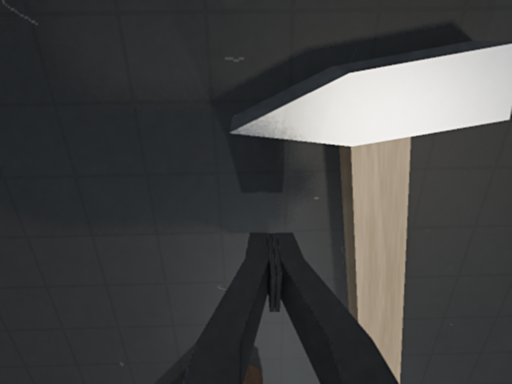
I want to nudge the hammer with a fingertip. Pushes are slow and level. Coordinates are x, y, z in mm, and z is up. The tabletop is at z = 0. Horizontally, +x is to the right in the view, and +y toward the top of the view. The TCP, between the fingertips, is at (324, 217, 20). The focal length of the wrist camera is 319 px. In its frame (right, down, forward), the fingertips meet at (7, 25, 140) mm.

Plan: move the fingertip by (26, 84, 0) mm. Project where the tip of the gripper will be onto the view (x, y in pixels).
(356, 36)

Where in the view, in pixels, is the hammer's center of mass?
(382, 120)

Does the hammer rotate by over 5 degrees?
Yes.

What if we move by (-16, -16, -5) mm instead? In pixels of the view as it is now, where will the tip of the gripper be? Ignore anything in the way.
(235, 271)

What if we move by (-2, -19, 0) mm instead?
(265, 283)

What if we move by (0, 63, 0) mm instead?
(274, 104)

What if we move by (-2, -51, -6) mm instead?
(263, 321)

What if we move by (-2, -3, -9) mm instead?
(265, 243)
